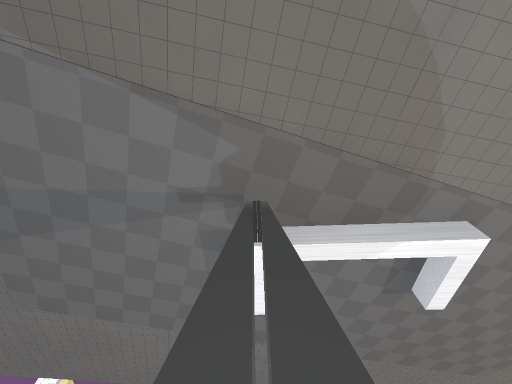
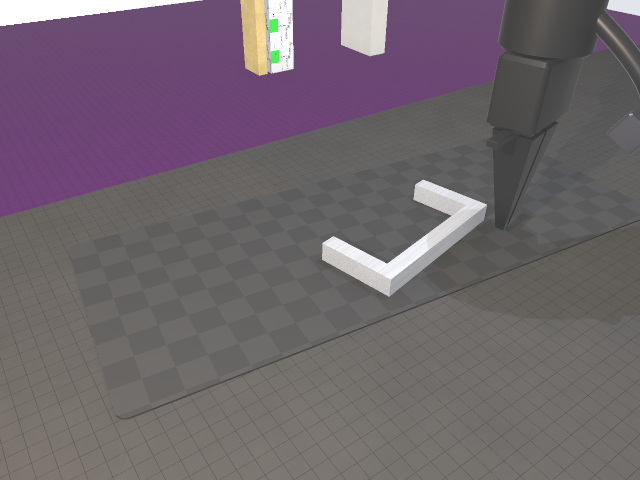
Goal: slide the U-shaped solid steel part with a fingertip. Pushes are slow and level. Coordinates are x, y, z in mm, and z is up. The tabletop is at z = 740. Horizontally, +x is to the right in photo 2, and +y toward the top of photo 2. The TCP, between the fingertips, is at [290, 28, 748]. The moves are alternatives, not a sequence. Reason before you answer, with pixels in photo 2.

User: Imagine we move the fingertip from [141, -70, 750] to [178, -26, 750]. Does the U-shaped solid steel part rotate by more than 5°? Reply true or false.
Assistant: Center of mass: [420, 236]
Path: [351, 290] to [391, 258]
Looking along the push, its line passes 1 mm left of the center of mass.
That leaves almost no lever to turn it.
Answer: false

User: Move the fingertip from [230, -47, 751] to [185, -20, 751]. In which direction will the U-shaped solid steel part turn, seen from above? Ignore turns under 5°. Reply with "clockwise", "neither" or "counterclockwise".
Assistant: Center of mass: [420, 236]
Path: [456, 273] to [398, 253]
Looking along the push, its line passes 37 mm left of the center of mass.
Pushing on the left turns it clockwise.
Answer: clockwise

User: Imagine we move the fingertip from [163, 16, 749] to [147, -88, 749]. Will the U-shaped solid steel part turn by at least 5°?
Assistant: Center of mass: [420, 236]
Path: [371, 232] to [361, 307]
Looking along the push, its line passes 46 mm right of the center of mass.
Pushing on the right turns it counterclockwise.
Answer: Yes

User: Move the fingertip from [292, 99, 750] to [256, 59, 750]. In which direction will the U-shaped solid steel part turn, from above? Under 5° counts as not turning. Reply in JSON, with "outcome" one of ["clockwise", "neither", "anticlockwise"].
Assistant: Center of mass: [420, 236]
Path: [486, 188] to [460, 207]
Looking along the push, its line passes 1 mm left of the center of mass.
That leaves almost no lever to turn it.
Answer: {"outcome": "neither"}

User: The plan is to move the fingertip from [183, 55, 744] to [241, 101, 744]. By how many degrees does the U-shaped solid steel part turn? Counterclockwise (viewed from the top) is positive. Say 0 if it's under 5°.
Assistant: Center of mass: [420, 236]
Path: [387, 214] to [437, 192]
Looking along the push, its line passes 52 mm left of the center of mass.
Pushing on the left turns it clockwise.
Answer: -10
